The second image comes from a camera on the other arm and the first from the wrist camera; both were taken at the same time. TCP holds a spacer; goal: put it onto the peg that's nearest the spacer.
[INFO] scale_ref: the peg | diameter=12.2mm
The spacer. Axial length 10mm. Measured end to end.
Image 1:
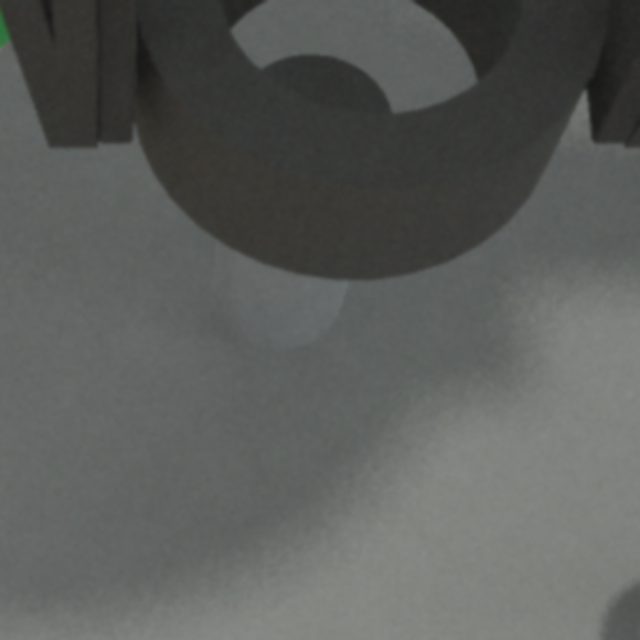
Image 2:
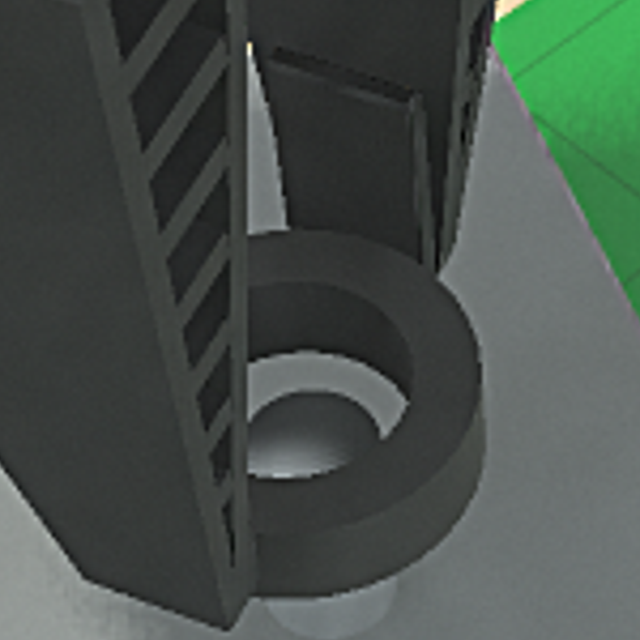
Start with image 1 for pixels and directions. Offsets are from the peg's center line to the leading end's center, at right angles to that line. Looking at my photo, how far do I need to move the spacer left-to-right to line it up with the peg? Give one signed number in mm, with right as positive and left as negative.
-1.8 mm

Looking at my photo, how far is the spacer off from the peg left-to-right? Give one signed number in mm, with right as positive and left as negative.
+1.8 mm

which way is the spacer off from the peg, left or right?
right
